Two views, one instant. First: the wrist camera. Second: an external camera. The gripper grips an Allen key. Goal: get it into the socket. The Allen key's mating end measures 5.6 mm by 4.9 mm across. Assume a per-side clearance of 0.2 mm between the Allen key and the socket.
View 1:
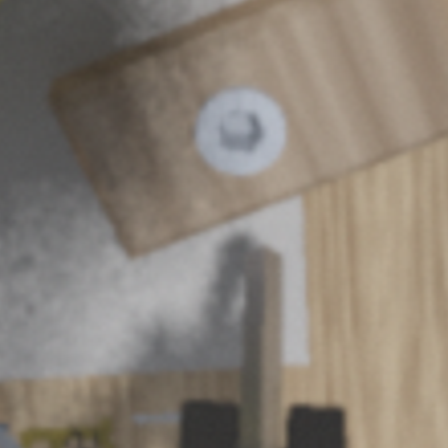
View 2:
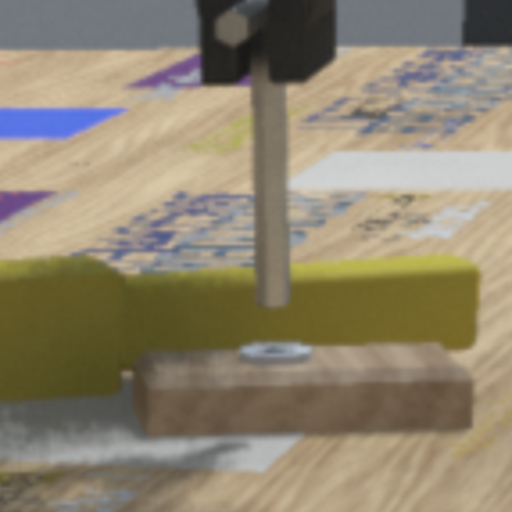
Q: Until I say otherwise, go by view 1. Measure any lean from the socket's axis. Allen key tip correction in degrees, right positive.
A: -2

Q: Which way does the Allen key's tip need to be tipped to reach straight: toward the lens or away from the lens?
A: Away from the lens, by 7°.

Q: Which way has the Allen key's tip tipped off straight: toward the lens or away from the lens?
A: Toward the lens, by 7°.

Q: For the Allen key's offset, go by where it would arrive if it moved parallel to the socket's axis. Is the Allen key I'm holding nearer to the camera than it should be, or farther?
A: It's farther than it should be.

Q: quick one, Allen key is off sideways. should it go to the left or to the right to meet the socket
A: to the left
